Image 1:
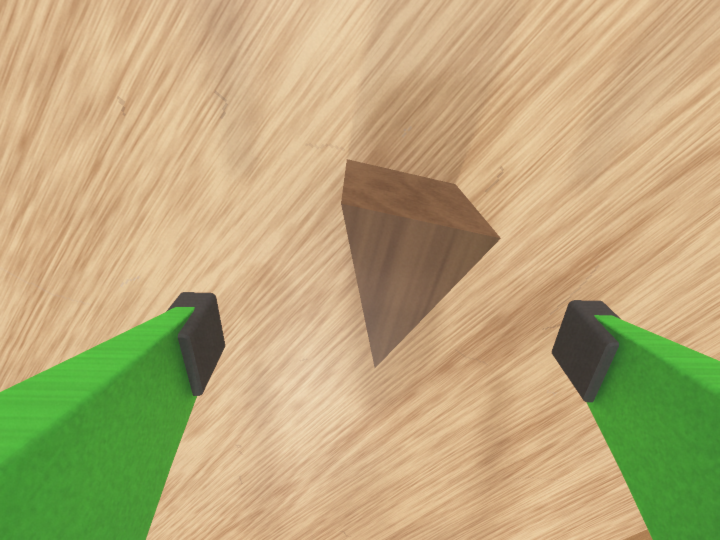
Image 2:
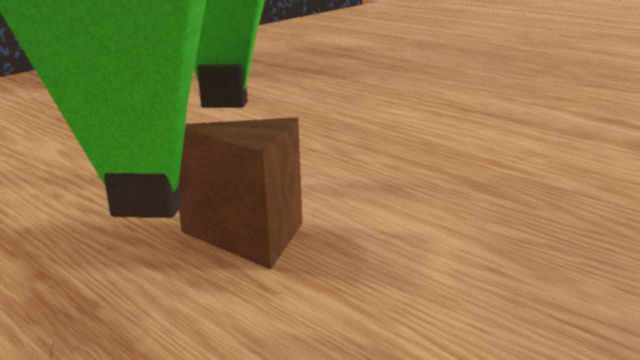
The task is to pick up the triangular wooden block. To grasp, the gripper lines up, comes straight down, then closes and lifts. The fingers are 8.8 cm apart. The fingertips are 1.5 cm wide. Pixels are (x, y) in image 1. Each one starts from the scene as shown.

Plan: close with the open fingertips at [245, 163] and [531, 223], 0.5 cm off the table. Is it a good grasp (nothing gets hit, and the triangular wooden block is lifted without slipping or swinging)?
Yes

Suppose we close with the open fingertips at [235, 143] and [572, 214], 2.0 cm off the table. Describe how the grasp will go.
It's held firmly, and lifts cleanly.

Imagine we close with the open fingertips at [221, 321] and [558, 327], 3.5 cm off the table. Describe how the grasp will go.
It's held firmly, and lifts cleanly.

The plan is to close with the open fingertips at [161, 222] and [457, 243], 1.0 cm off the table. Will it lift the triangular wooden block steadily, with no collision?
Yes

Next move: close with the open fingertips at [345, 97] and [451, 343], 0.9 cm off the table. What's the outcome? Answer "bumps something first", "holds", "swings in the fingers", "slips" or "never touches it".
holds

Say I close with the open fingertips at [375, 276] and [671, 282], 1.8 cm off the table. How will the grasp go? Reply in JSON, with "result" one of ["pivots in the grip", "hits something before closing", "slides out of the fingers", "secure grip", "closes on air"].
{"result": "hits something before closing"}

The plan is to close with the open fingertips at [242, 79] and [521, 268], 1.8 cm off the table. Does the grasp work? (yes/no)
yes
